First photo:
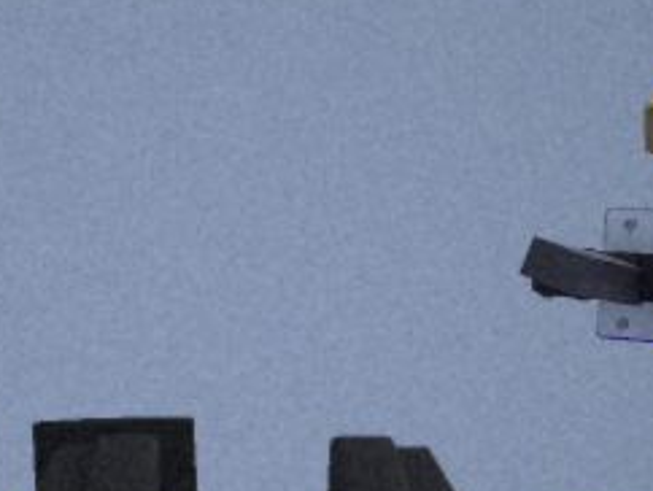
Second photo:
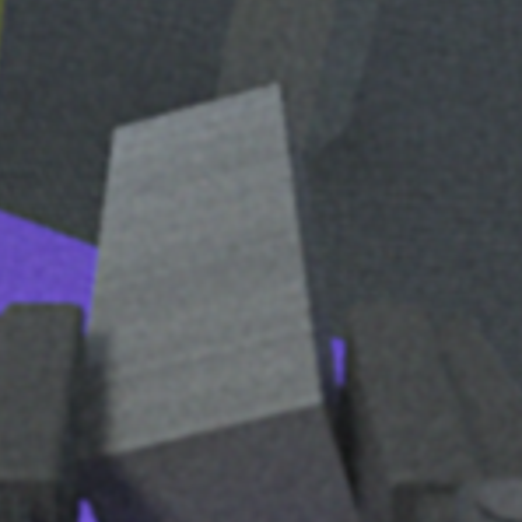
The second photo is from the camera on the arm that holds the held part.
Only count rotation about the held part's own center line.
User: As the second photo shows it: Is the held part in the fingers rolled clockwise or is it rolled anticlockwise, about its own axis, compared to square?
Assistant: Anticlockwise
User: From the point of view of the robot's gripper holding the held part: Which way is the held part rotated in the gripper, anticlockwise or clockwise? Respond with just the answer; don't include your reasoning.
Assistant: Anticlockwise
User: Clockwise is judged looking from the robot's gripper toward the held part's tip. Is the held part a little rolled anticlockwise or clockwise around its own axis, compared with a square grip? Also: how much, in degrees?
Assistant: Anticlockwise, 18°
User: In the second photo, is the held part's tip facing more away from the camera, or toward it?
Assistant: Away
